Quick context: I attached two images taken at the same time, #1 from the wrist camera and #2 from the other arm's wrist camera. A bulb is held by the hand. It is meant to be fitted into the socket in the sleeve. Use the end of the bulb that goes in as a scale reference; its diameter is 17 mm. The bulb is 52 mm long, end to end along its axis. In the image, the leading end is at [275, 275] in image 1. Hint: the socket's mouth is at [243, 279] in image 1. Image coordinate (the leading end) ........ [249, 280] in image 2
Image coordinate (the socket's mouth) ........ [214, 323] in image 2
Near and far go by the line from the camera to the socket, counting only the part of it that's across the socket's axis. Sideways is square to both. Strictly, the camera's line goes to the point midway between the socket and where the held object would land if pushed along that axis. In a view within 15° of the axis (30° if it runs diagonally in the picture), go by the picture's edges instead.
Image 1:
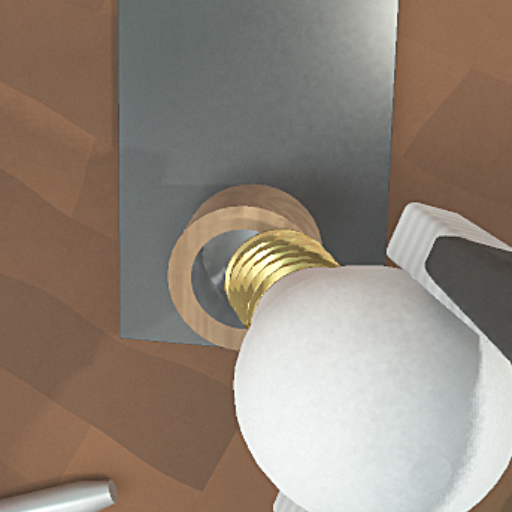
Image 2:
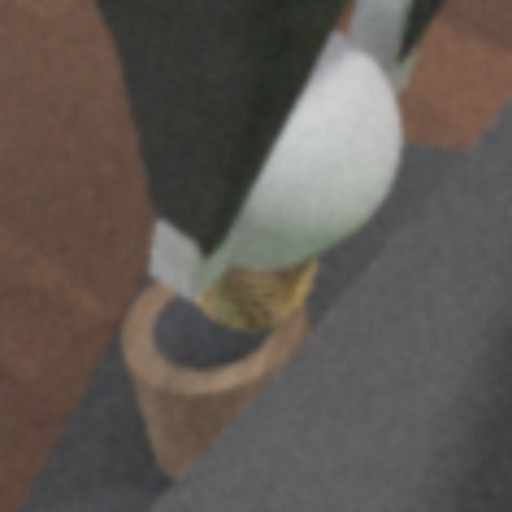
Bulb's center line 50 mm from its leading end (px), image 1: [422, 464]
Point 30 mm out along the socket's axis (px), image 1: [227, 338]
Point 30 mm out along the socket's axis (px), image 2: [173, 171]
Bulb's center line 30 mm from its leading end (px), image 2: [273, 163]
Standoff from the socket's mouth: 6.7 mm
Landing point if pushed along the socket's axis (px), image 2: [257, 313]
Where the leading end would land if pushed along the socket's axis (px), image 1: [277, 264]
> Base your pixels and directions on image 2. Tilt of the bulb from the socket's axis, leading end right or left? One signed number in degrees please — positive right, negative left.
-12.4
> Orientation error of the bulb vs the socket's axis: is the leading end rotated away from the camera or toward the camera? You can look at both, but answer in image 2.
Away
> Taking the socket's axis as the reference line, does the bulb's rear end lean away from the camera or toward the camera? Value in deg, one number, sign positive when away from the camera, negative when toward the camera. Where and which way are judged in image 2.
-16.7
